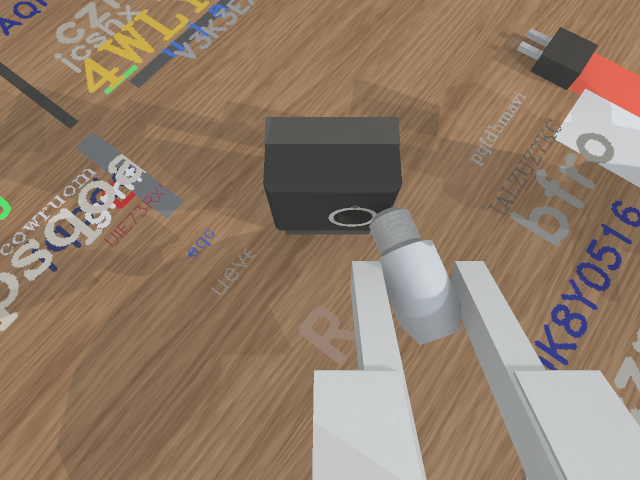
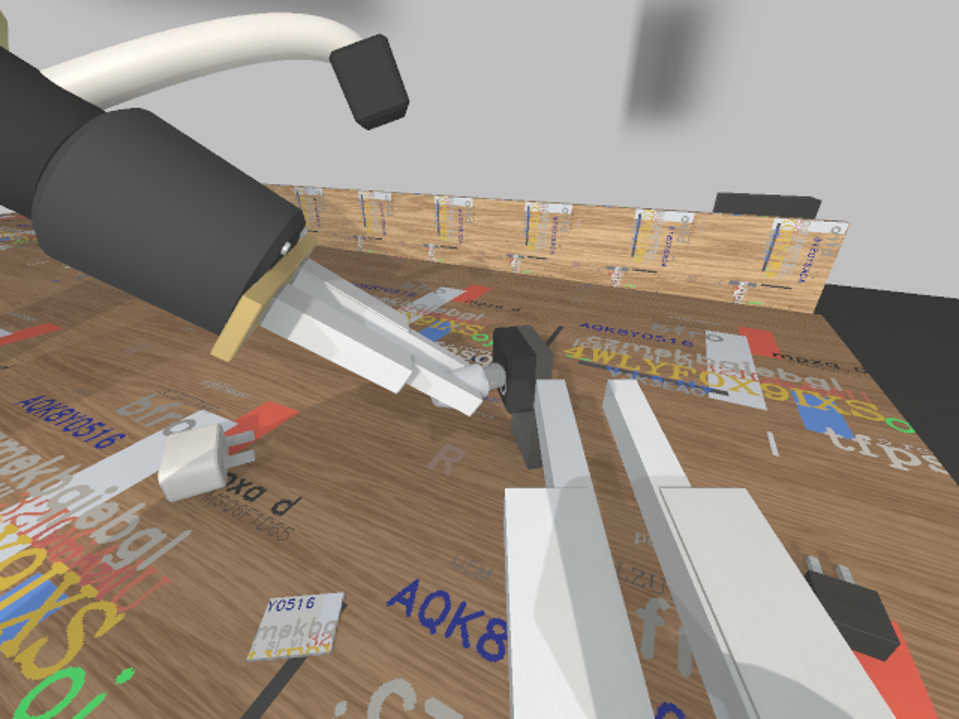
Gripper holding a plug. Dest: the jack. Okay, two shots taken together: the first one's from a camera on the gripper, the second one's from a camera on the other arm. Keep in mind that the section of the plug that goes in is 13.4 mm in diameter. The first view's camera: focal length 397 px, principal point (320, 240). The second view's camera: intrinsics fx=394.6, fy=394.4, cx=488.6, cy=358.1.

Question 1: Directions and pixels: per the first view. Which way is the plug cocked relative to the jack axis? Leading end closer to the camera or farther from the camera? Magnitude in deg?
closer, 4°
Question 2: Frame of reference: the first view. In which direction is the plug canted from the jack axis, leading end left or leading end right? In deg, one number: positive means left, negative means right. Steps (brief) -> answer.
Leading end at (386, 213)
30 mm back along its center line: (424, 301)
If it were straight, that would be at (392, 306)
The difference has a component of 33.1 px right
At about 3.41 px/mm, that's 33.1 / 3.41 = 9.7 mm
Its rear end leans asin(9.7 / 30) = 19° that way, so its leading end points left
Final answer: 19
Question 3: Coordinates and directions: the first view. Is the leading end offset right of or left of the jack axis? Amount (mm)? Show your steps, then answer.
Leading end at (386, 213), jack at (353, 217)
Gap along the axis ≈ 3.1 mm
Pushed straight in, it lands at (386, 204)
Its miss has a component of 33.5 px right
Scale that way ≈ 2.99 px/mm
Offset = 33.5 / 2.99 = 11.2 mm
Final answer: right, 11.2 mm
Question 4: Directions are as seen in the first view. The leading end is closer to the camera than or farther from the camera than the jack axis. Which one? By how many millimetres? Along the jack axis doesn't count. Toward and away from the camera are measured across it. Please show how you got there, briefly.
The first view: leading end at (386, 213), jack at (353, 217)
The second view: leading end at (501, 373), jack at (502, 380)
Let g be the gap along the axis, d the offset away from the first view's camera, and s the offset to the right in the first view
s ≈ 11.2 mm
In the first view it looks -0.8 mm out along the axis: 0.92 g + 0.38 d - 0.02 s = -0.8
In the second view it looks -3.9 mm across the axis (down is positive): 0.92 d + 0.4 s = -3.9
Solving: g = 3.1 mm, d = -9.1 mm
Final answer: closer, 9.1 mm
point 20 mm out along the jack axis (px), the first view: (354, 272)
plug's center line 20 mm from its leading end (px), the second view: (470, 383)
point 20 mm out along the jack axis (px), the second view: (468, 383)
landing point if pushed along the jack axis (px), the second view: (507, 373)
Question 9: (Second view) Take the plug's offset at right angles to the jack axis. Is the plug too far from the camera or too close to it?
Too close to the camera, by 13.9 mm.
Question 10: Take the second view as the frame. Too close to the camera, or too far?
Too close.
